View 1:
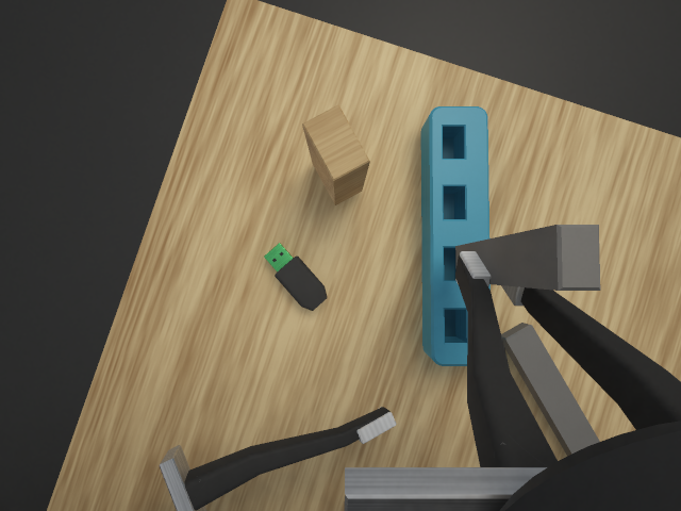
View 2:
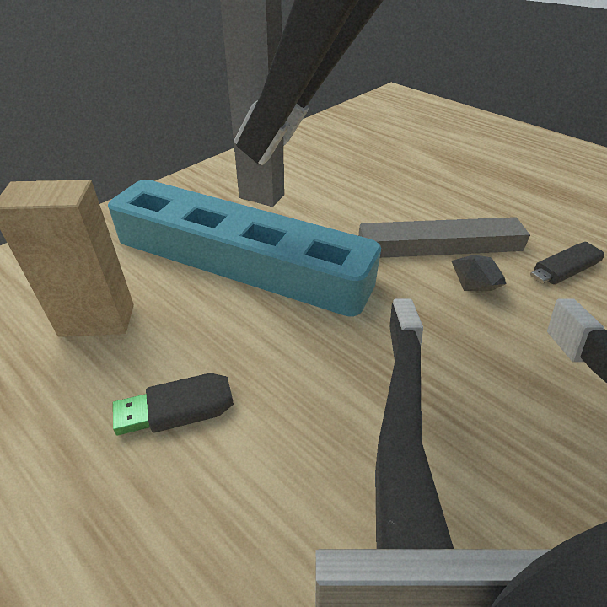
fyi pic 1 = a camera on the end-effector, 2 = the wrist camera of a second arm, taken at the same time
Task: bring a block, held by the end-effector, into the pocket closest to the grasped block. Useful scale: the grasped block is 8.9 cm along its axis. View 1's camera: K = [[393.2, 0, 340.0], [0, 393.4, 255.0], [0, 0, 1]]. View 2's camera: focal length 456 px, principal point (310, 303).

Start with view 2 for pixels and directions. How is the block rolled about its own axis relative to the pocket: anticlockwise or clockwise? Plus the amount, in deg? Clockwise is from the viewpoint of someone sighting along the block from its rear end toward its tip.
0.0°
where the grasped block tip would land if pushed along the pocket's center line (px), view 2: (263, 233)
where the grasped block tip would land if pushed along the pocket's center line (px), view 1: (454, 264)
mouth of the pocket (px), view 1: (455, 264)
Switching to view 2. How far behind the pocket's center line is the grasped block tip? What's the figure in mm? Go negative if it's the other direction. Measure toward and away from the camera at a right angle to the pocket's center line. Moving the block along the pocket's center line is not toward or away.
-0.3
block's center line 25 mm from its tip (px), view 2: (258, 142)
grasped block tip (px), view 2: (261, 197)
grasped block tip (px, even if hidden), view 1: (466, 263)
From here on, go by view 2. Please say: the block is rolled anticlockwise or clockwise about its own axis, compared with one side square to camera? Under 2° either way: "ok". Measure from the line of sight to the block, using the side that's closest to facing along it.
clockwise
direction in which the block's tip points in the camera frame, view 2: [-0.03, 0.72, 0.69]
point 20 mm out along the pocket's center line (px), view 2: (261, 195)
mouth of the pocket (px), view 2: (263, 233)
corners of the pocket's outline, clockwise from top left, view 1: (444, 247), (466, 247), (466, 280), (444, 280)
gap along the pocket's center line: 19.1 mm
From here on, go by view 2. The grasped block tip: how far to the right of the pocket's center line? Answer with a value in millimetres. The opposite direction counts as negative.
0.0
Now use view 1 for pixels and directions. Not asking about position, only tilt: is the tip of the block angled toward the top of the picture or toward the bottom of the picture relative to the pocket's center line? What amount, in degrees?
0.0°
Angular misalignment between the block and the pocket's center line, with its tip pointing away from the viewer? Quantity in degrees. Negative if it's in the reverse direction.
-0.1
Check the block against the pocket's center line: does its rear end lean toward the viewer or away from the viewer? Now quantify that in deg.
0.1° away
